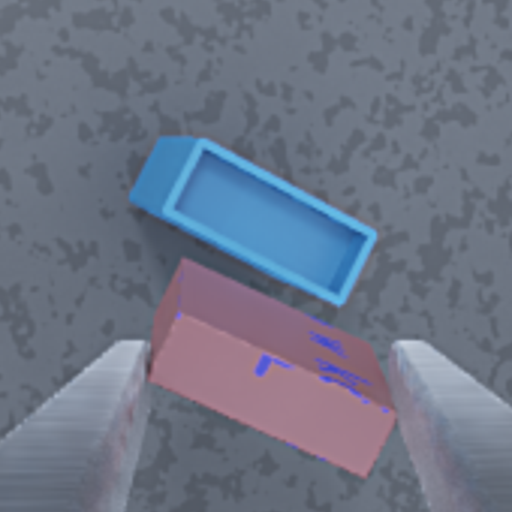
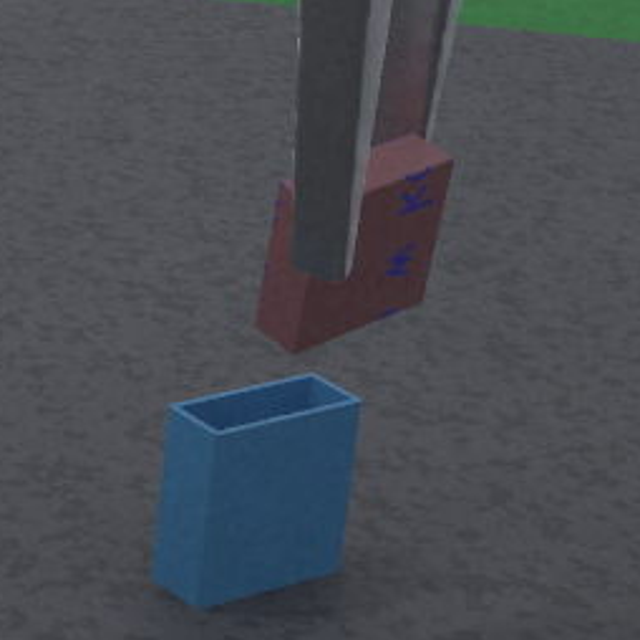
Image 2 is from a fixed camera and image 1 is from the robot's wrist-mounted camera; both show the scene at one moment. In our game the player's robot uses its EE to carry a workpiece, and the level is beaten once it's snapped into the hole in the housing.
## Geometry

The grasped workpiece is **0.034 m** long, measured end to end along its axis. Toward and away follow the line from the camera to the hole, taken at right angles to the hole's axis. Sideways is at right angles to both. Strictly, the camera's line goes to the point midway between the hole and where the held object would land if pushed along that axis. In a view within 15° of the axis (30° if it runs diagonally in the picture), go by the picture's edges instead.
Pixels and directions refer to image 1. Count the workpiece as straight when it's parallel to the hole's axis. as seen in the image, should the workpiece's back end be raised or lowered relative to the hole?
it should be raised.

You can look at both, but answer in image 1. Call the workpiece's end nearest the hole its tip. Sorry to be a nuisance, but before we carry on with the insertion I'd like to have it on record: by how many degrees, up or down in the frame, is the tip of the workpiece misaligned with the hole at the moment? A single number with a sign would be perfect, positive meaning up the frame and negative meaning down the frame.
+11°

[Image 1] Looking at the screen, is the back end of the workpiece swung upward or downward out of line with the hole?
downward

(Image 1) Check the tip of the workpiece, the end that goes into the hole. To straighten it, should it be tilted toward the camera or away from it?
Toward the camera

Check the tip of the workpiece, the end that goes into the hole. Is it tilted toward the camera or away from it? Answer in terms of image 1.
Away from it

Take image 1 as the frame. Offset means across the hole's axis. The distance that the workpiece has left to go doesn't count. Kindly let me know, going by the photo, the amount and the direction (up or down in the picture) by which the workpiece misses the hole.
Down, 17.5 mm

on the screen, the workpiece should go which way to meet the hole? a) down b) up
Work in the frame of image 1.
b

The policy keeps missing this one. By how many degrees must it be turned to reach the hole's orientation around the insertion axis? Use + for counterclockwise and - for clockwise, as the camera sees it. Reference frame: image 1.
-3°

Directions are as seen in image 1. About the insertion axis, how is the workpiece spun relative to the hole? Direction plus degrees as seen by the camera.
CCW 3°

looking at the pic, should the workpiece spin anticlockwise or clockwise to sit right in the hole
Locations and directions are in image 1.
clockwise

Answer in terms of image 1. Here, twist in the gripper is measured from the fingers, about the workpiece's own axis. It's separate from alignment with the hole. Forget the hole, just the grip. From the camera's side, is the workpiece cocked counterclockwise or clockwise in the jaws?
clockwise

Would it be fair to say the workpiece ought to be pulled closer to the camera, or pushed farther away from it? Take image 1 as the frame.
pushed

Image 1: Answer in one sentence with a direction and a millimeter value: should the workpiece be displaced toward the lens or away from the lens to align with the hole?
It should be displaced 1.9 mm away from the lens.

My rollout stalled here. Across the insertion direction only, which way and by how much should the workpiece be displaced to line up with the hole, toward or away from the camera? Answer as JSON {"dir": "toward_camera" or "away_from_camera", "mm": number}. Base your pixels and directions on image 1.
{"dir": "away_from_camera", "mm": 1.9}
